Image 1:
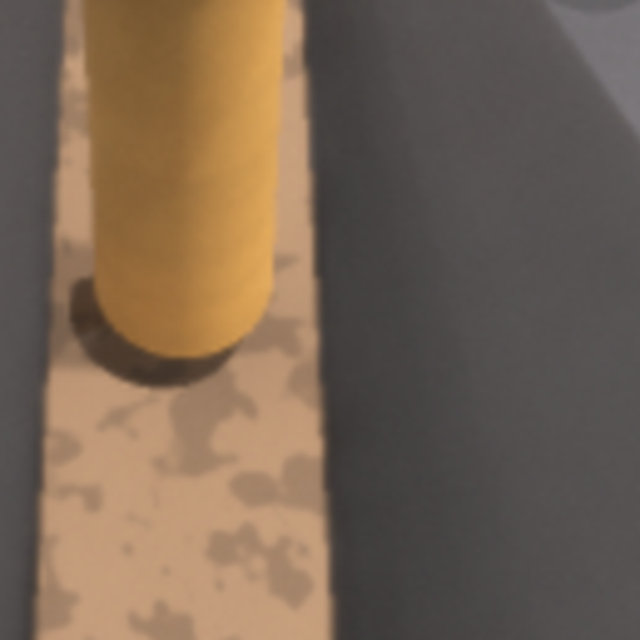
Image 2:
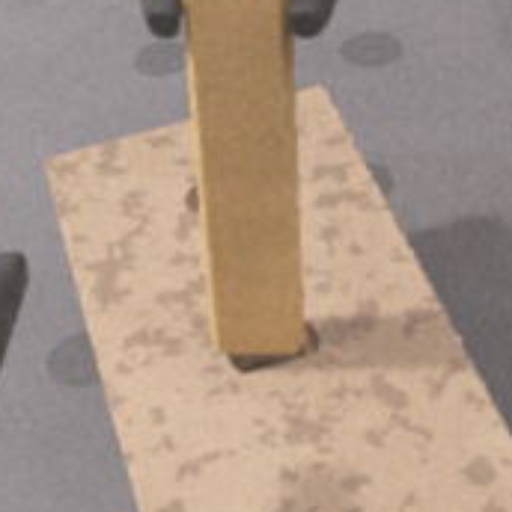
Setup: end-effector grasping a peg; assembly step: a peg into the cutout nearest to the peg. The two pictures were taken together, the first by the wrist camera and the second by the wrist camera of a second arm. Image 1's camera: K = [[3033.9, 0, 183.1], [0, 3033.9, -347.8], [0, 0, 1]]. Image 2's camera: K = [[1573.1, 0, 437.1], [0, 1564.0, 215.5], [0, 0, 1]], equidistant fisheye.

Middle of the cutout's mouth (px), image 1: (158, 307)
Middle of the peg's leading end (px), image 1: (183, 276)
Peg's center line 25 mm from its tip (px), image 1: (183, 58)
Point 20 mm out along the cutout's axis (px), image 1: (185, 135)
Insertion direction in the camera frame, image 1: [-0.09, 0.67, 0.74]
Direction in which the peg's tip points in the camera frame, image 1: [0.00, 0.65, 0.76]
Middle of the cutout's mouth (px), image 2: (273, 345)
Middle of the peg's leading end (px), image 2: (258, 334)
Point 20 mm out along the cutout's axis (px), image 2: (250, 224)
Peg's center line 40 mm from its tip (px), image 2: (241, 61)
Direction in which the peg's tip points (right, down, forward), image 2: [-0.03, 0.77, 0.64]
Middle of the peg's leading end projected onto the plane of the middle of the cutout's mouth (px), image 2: (261, 350)
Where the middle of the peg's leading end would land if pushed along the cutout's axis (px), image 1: (179, 298)
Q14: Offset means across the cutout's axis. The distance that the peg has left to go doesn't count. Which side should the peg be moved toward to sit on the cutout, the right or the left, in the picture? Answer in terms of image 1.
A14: left
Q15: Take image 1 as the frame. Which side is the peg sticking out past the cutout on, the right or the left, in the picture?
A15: right
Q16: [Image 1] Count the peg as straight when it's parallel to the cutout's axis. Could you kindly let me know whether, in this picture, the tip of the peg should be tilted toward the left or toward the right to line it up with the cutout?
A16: The tip should be tilted toward the left.
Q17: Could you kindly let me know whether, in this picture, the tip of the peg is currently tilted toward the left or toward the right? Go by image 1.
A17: The tip is tilted toward the right.
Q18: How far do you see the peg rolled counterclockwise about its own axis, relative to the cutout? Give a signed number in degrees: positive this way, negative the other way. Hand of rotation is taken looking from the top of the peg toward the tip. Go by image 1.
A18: -19
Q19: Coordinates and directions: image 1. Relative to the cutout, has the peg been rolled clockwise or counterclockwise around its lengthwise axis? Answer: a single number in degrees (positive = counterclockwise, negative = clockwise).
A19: -19
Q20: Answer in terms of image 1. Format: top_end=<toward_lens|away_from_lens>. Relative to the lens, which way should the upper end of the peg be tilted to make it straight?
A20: top_end=away_from_lens
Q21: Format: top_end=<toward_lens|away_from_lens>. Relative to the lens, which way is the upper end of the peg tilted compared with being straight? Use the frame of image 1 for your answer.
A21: top_end=toward_lens
